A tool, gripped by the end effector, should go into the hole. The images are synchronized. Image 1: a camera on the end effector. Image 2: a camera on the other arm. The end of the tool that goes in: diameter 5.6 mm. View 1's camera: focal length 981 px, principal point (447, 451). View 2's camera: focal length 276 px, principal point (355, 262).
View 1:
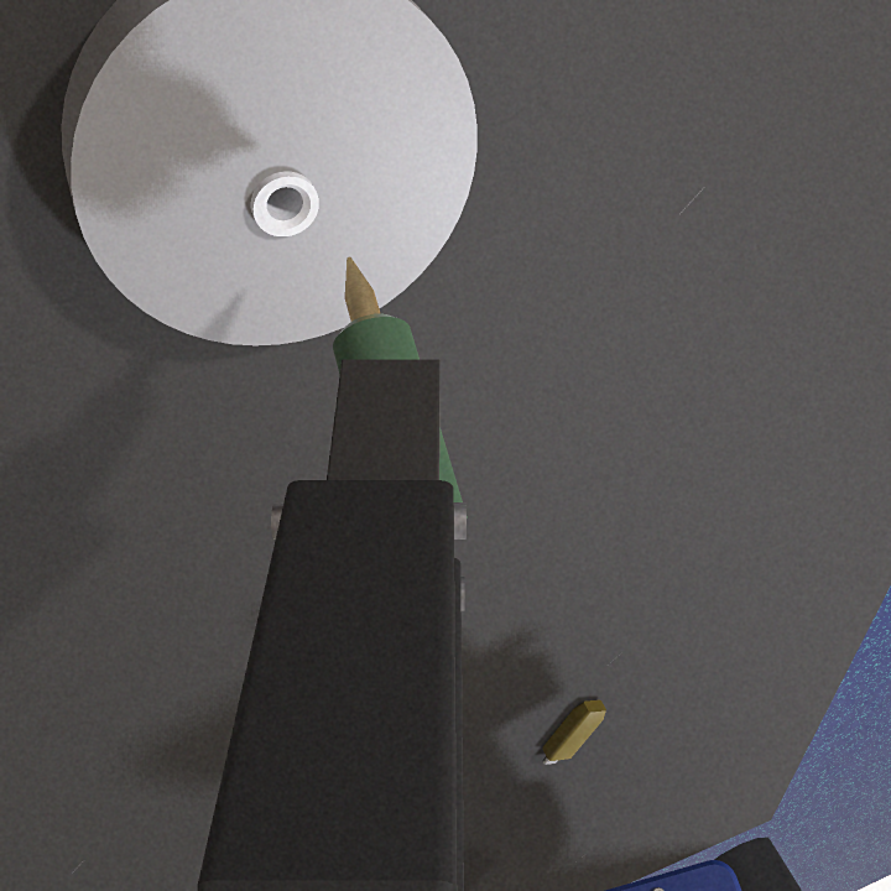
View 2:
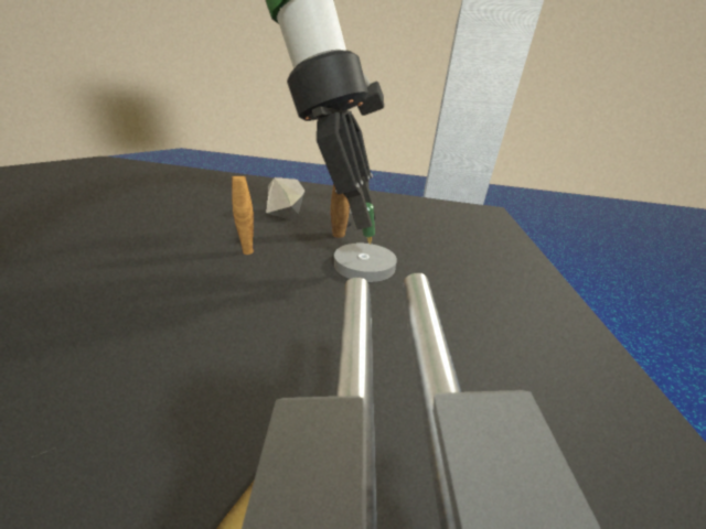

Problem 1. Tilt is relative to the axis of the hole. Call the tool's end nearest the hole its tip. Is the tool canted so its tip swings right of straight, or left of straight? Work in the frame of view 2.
Right
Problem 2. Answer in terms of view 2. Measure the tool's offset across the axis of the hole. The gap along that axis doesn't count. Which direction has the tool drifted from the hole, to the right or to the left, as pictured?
It has drifted to the right.
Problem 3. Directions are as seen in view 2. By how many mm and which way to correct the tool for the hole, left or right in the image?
6.3 mm left
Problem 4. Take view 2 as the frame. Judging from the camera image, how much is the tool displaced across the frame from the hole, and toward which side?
6.3 mm toward the right
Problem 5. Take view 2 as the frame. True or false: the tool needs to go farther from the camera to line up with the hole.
True
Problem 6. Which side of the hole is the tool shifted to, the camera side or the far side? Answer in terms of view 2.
The camera side, 3.3 mm.
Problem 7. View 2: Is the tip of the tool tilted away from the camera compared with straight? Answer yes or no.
yes
